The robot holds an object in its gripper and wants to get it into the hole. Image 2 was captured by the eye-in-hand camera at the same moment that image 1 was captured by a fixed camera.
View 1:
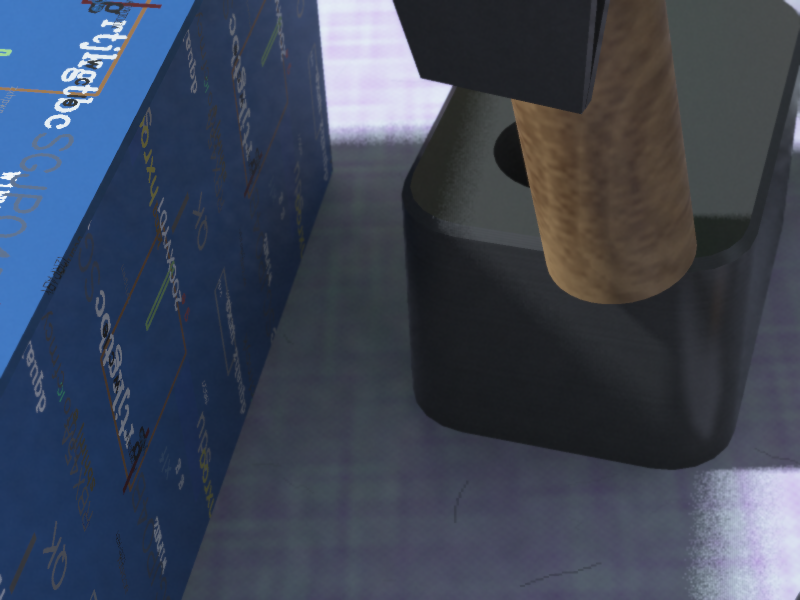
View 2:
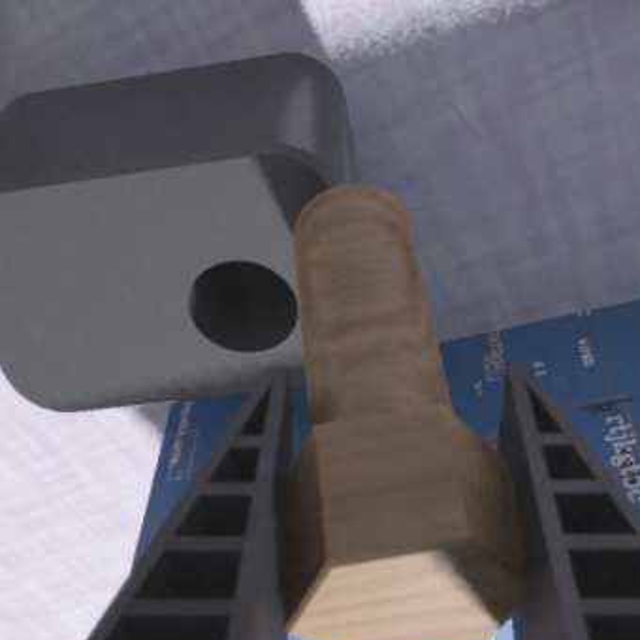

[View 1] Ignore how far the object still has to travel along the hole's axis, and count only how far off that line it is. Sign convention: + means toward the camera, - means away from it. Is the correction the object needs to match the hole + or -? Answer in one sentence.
The correction is -.

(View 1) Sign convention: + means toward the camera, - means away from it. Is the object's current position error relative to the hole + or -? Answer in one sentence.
The error is +.

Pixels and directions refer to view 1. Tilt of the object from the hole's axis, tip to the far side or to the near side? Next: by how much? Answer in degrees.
4° to the far side

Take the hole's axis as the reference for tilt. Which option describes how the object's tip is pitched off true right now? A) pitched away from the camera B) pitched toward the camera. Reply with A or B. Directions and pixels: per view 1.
A

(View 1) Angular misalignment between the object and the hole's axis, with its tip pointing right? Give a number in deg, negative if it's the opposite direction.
+9

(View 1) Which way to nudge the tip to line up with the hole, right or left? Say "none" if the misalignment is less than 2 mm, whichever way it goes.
Left

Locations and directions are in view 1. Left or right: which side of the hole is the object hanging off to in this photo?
right
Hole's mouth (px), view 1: [563, 150]
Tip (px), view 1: [620, 250]
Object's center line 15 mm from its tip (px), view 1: [603, 151]
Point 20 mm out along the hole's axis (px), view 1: [566, 13]
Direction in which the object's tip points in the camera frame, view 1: [0.21, 0.70, 0.68]
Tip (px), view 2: [352, 234]
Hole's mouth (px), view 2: [243, 308]
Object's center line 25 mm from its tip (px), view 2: [371, 355]
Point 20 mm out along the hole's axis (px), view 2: [228, 389]
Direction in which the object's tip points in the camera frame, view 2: [-0.10, -0.78, 0.62]
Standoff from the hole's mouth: 1.6 mm
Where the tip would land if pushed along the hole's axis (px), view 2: [352, 229]
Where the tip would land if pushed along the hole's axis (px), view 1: [620, 261]
